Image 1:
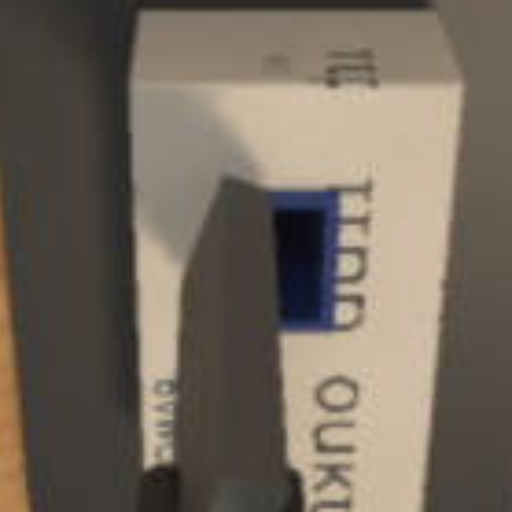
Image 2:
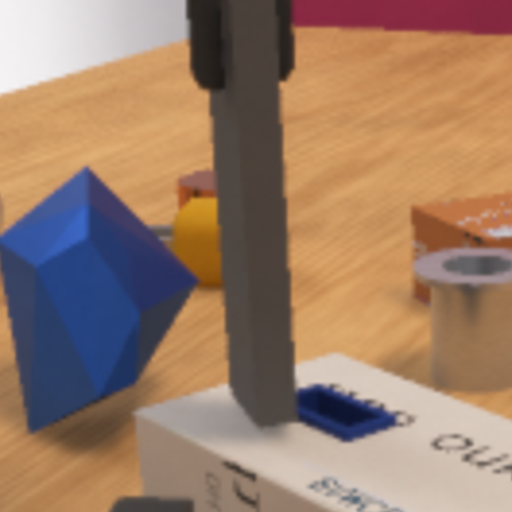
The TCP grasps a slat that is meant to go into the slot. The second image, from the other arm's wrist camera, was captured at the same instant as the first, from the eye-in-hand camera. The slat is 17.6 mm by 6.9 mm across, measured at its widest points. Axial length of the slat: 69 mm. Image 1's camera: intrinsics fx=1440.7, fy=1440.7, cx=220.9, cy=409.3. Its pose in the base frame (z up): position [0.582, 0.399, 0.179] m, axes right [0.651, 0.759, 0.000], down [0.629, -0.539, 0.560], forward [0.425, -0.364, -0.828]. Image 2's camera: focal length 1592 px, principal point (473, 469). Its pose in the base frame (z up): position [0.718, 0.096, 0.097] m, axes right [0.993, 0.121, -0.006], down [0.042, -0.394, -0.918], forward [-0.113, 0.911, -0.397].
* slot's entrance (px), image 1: (297, 266)
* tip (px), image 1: (224, 235)
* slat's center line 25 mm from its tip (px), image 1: (224, 328)
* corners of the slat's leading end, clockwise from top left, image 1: (223, 172), (270, 189), (225, 295), (180, 280)
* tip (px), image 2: (263, 408)
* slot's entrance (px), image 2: (332, 407)
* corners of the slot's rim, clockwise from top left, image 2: (283, 399), (317, 388), (382, 416), (348, 427)
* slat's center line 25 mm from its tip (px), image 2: (254, 263)
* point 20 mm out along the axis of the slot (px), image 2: (327, 294)
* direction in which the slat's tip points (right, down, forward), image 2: [0.01, 0.92, 0.40]
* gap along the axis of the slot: 1.1 mm
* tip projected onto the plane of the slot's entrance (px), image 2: (263, 414)
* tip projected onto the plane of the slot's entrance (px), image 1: (224, 232)
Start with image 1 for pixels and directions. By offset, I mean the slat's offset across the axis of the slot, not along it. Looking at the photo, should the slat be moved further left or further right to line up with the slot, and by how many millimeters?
Further right, 10.0 mm
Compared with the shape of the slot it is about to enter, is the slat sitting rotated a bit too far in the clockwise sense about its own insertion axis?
Yes
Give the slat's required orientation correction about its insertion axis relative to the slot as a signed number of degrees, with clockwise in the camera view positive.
-20°
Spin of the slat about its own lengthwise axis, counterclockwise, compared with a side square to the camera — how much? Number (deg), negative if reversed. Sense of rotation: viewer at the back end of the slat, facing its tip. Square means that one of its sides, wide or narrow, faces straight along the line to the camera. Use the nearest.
-20
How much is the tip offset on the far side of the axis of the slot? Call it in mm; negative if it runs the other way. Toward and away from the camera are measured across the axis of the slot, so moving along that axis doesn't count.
-6.0
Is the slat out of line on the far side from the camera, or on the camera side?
On the camera side, 6.0 mm.
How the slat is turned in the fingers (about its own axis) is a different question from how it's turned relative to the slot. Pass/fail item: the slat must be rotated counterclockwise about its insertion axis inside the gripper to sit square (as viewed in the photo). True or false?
True
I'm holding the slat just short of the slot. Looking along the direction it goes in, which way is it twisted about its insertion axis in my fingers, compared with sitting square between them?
Clockwise
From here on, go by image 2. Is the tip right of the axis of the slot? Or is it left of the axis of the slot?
left
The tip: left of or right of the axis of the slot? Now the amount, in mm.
11.6 mm left
